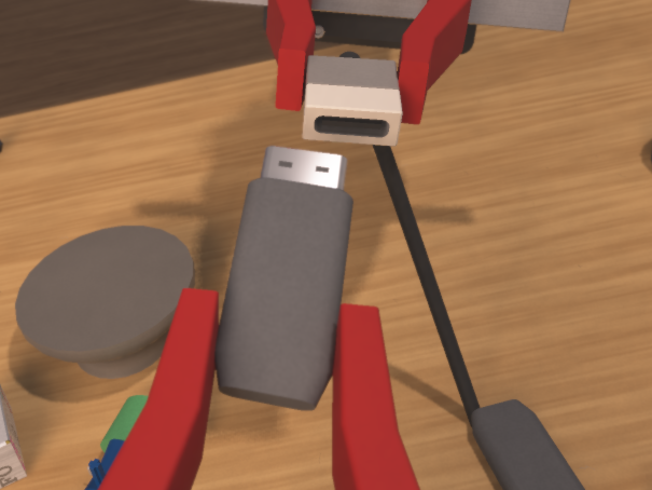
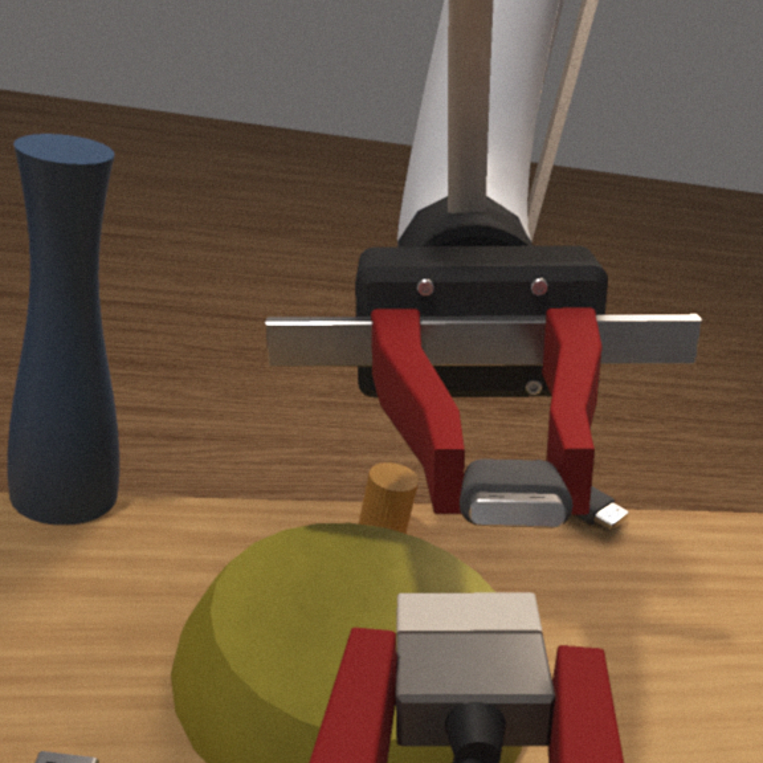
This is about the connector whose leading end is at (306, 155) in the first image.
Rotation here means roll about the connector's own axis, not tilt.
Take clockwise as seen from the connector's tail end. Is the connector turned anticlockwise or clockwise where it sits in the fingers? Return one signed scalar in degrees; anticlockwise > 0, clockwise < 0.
0.9
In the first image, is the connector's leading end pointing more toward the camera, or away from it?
away
